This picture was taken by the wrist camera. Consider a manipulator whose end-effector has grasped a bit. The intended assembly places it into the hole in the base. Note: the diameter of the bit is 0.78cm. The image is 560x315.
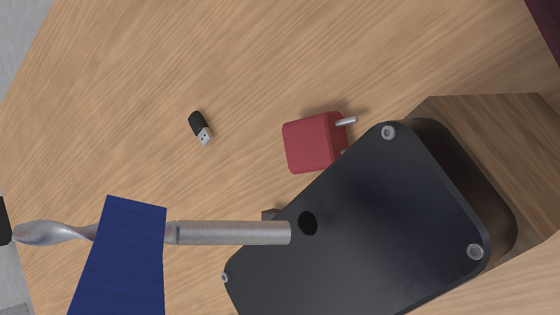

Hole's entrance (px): (307, 223)
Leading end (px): (289, 232)
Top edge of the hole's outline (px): (303, 211)
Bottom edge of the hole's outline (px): (311, 235)
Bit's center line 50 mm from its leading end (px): (132, 232)
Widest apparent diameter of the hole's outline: 24 px
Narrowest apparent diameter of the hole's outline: 18 px
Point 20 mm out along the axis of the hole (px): (267, 236)
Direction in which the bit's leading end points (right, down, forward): [0.96, 0.04, 0.27]
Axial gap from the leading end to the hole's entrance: 11 mm
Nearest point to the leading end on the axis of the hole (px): (286, 229)
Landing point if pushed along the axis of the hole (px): (309, 226)
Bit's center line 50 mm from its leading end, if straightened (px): (161, 274)
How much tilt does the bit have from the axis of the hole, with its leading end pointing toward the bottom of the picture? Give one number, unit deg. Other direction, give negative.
16.7
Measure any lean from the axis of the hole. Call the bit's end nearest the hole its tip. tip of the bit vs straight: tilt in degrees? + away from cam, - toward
-25.9°
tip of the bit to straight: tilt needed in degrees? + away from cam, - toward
+25.9°
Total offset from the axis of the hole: 1 mm
